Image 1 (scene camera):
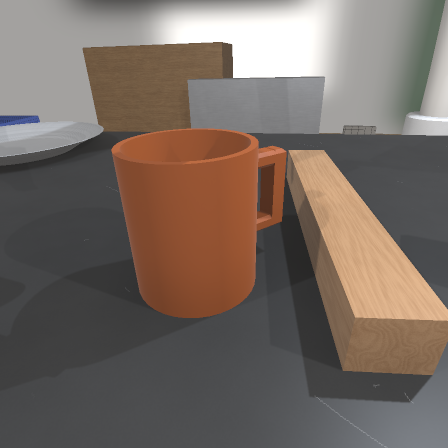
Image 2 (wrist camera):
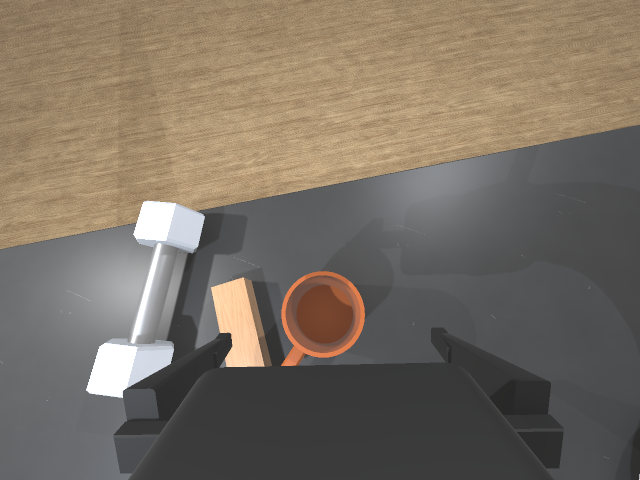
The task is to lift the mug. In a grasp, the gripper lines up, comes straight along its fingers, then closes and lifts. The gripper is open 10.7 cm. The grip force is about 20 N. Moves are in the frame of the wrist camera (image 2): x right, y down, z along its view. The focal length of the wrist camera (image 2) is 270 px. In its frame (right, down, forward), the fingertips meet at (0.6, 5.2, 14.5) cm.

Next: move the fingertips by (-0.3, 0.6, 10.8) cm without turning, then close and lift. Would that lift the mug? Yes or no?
Yes

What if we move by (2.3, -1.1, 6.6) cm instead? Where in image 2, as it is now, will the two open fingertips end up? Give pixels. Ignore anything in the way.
(289, 294) and (425, 290)

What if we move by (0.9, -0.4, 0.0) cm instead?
(248, 332) and (447, 327)
